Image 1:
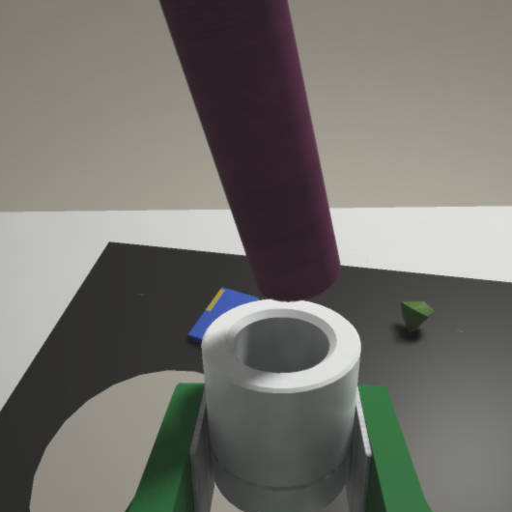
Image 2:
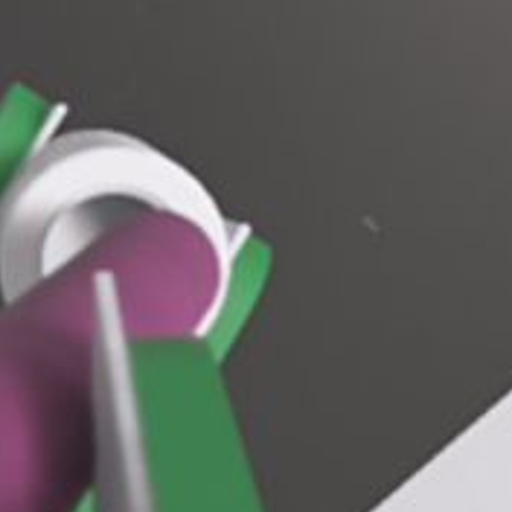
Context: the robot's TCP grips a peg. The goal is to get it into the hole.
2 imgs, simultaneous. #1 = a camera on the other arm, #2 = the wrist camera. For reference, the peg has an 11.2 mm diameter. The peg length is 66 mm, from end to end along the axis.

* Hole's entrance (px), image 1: (281, 337)
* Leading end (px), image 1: (297, 272)
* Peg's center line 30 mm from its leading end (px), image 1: (231, 28)
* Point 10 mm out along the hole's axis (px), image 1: (281, 272)
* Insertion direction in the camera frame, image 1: [-0.01, 0.87, 0.50]
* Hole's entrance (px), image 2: (114, 263)
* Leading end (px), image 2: (157, 271)
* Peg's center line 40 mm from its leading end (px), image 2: (49, 385)
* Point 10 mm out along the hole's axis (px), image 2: (125, 281)
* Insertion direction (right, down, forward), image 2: [-0.03, -0.02, 1.00]
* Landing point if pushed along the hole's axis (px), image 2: (145, 256)
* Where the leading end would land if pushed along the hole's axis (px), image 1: (296, 329)
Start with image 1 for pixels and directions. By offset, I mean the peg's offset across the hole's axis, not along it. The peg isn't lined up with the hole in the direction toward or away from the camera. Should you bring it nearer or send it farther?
Nearer
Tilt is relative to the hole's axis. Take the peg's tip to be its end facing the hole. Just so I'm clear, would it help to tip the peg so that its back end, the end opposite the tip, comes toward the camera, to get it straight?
No
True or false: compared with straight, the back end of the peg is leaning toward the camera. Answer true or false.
true
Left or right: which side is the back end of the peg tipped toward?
Left
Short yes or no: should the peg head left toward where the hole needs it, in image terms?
Yes
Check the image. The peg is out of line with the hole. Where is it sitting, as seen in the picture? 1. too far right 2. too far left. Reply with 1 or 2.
1
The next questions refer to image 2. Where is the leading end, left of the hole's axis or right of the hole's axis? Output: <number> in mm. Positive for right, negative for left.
+3
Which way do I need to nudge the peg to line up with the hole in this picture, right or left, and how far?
Left, 3 mm
